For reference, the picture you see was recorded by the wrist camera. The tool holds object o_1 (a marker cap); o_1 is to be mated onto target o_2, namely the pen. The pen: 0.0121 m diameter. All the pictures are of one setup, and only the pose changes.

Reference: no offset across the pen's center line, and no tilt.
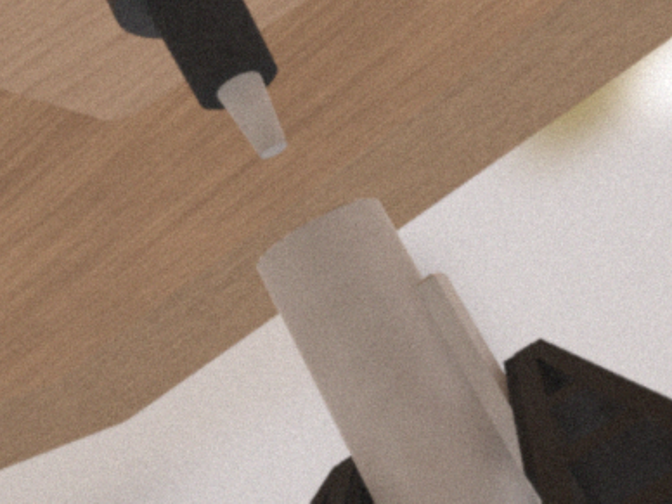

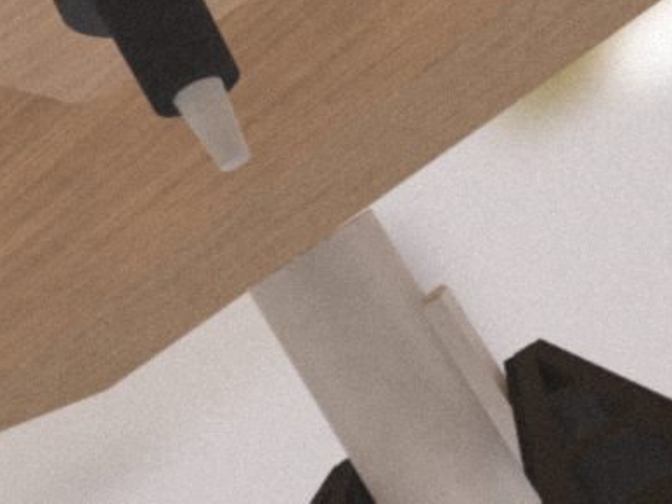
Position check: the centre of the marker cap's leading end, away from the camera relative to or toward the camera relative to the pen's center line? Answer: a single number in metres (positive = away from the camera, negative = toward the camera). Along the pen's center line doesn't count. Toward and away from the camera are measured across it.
+0.001
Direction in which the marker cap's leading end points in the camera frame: [-0.54, -0.84, 0.09]

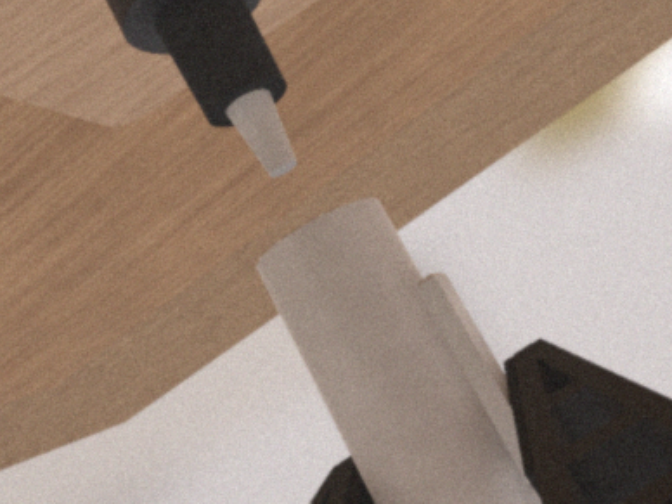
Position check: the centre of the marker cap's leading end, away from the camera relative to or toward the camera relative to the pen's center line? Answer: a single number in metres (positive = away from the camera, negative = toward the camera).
0.000
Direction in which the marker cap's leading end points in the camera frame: [-0.51, -0.81, 0.30]

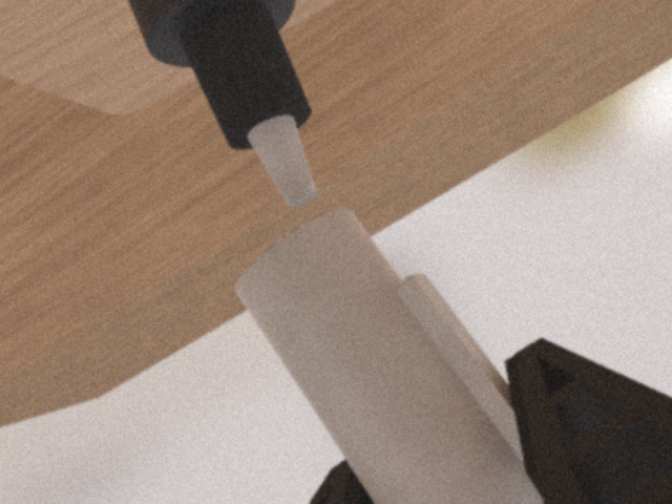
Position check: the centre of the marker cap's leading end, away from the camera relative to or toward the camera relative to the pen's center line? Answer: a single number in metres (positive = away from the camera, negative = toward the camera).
+0.003
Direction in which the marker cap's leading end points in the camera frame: [-0.61, -0.73, 0.30]

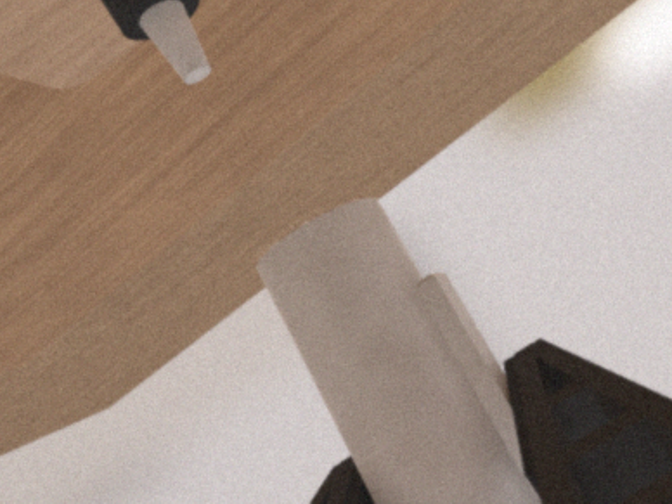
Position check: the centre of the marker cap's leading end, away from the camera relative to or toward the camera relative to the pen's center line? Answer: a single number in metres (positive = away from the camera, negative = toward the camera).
0.000
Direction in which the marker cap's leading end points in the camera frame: [-0.51, -0.81, 0.30]
